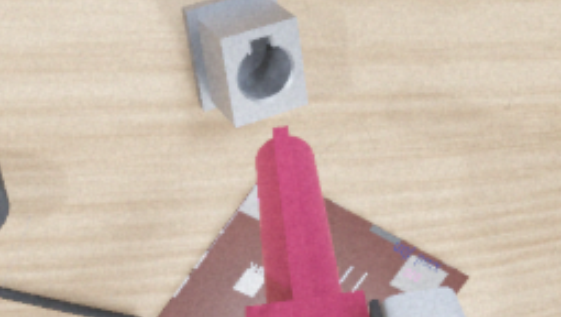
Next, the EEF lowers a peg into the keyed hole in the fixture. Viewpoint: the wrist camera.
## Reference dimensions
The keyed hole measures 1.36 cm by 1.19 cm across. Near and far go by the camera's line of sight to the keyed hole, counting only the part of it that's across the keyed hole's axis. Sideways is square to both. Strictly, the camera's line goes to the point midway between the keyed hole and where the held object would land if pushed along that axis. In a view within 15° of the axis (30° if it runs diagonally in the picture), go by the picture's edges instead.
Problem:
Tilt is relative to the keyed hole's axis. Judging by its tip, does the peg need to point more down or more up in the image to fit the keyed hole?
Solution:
down

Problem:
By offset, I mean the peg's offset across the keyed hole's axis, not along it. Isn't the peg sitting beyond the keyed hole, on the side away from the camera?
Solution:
No

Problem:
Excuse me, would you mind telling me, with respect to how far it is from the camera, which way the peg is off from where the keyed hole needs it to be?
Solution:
Too near the camera

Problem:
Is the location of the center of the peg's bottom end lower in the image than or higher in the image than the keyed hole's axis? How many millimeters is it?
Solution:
lower, 9 mm
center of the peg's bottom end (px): [284, 160]
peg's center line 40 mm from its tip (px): [305, 306]

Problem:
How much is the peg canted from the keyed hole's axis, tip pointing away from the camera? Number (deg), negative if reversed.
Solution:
13

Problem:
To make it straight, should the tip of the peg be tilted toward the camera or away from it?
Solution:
The tip should be tilted 13° toward the camera.
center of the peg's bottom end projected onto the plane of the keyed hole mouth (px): [227, 100]
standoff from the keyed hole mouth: 28 mm
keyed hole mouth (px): [266, 72]
